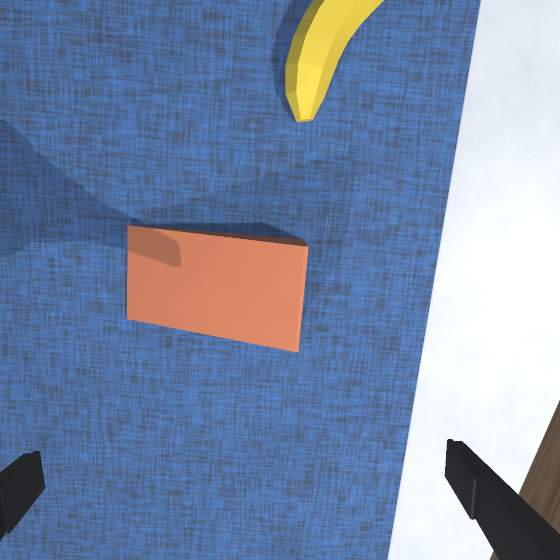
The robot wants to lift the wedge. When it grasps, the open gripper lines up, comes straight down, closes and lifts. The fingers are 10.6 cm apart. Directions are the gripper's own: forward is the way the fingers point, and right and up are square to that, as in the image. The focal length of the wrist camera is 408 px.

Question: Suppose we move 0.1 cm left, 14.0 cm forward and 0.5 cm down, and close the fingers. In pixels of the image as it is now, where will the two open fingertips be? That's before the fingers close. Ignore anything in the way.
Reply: (172, 323) and (349, 318)

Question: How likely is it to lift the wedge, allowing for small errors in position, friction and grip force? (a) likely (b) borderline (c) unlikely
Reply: c
